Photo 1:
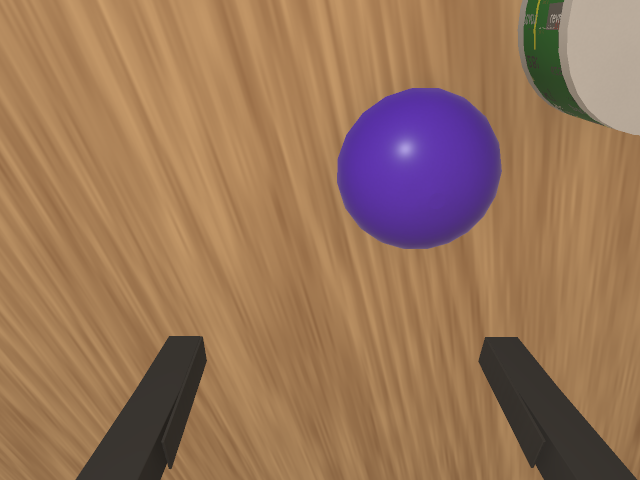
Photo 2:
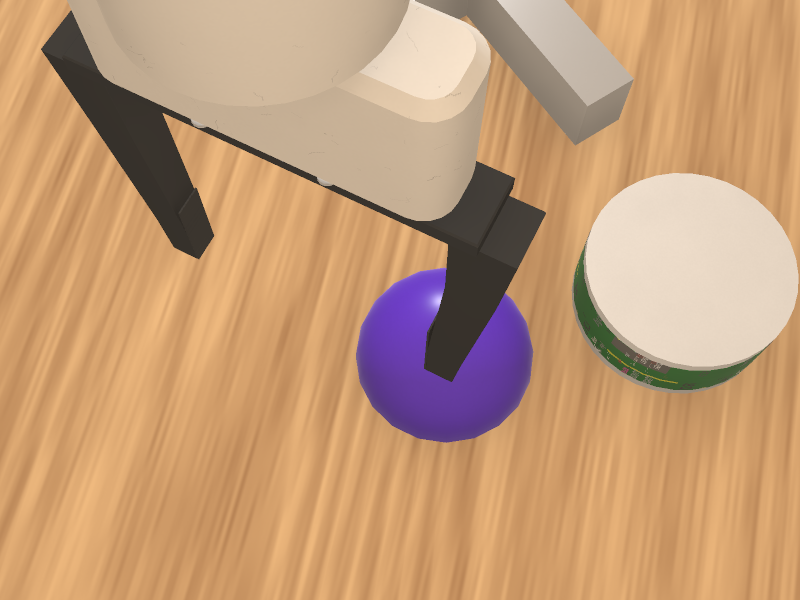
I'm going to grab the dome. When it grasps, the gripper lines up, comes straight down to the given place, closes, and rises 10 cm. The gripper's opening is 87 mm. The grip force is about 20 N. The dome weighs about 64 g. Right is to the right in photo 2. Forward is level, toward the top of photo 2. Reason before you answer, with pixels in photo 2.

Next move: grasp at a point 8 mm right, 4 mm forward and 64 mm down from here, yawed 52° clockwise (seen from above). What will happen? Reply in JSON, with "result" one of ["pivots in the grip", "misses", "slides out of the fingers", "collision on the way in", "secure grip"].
Open fingertips: [328, 255] and [366, 457]
Their height above the table: 22 mm
Way in: clear.
Between the pads: nothing. They close 6 mm to the side of it.
Answer: {"result": "misses"}
